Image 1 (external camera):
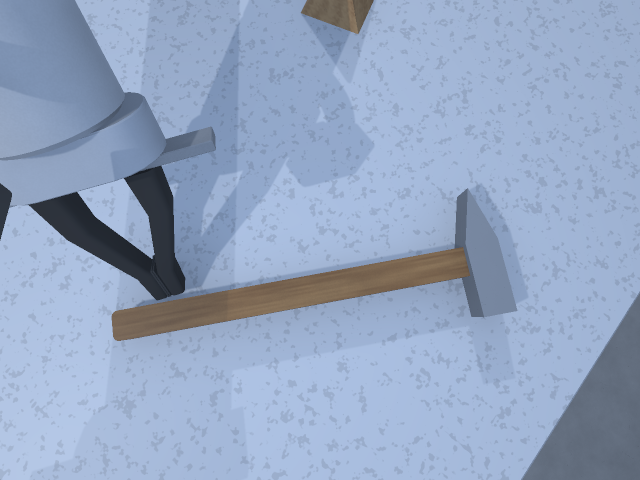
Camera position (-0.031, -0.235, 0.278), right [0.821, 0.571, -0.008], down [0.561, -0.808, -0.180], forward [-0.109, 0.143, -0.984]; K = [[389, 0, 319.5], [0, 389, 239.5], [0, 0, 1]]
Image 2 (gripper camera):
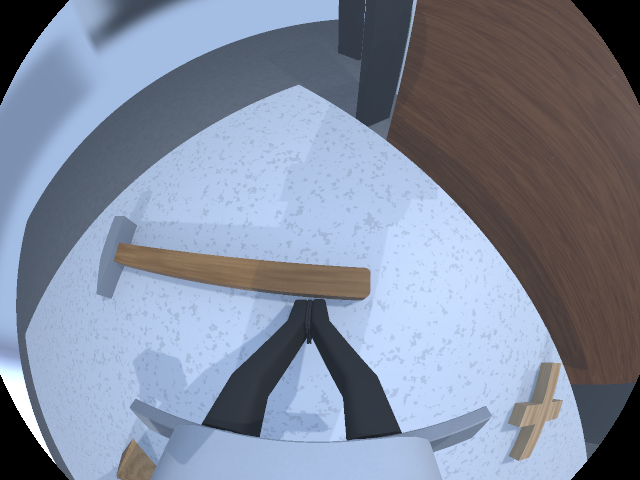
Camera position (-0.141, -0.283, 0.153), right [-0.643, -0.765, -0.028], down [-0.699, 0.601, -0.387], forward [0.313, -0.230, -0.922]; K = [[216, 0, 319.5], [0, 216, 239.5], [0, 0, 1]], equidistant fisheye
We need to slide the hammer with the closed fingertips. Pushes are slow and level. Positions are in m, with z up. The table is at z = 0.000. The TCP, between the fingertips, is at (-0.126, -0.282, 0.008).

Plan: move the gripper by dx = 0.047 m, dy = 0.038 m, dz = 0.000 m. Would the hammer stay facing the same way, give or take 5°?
Yes

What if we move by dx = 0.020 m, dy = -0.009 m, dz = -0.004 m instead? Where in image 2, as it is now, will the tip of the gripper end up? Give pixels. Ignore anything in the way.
(303, 279)
